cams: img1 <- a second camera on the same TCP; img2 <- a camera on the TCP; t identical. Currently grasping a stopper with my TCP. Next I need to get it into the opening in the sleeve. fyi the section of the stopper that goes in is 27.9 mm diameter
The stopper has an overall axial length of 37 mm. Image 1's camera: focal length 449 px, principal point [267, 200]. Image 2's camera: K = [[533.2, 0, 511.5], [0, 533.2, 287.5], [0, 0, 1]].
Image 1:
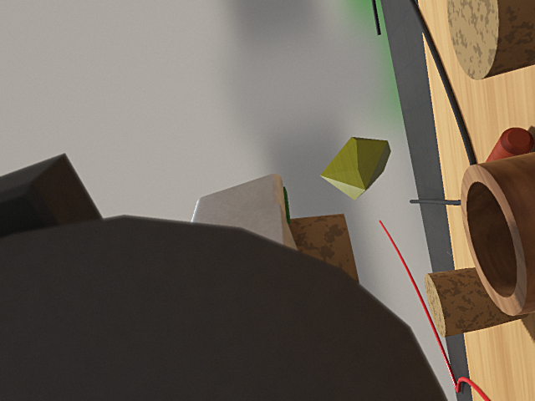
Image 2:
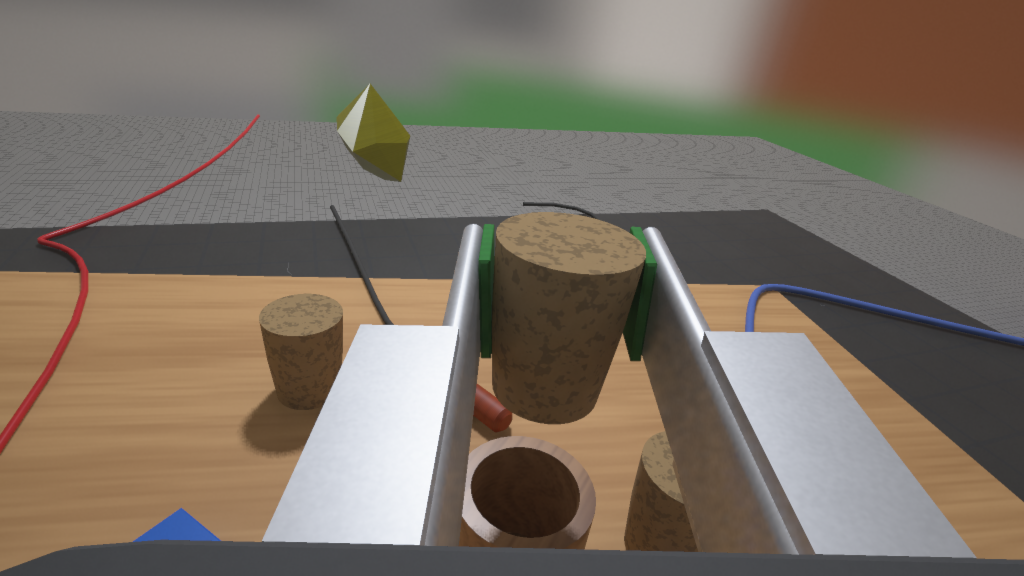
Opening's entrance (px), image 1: [488, 238]
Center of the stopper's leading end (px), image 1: [353, 260]
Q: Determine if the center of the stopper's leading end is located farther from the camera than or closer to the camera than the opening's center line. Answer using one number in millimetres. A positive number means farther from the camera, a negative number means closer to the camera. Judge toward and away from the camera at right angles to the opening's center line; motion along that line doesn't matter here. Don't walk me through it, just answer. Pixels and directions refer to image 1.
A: 0.7
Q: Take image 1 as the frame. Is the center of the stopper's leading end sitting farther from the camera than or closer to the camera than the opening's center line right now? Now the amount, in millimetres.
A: 0.7 mm farther
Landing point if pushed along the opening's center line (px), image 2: [526, 484]
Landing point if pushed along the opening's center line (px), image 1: [486, 235]
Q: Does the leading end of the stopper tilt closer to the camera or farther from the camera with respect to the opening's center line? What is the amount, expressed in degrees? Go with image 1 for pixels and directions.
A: 1° closer
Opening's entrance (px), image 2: [525, 488]
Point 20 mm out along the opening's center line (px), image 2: [535, 431]
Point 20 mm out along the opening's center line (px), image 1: [405, 254]
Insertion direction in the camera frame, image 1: [0.97, -0.20, -0.12]
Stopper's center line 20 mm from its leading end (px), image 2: [557, 313]
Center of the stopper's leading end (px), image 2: [544, 387]
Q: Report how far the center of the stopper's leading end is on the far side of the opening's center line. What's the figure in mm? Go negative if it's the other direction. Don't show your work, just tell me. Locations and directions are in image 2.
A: 1.2
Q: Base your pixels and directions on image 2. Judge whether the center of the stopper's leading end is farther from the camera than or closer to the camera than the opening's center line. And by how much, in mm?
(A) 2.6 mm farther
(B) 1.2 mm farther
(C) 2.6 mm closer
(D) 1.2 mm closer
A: B
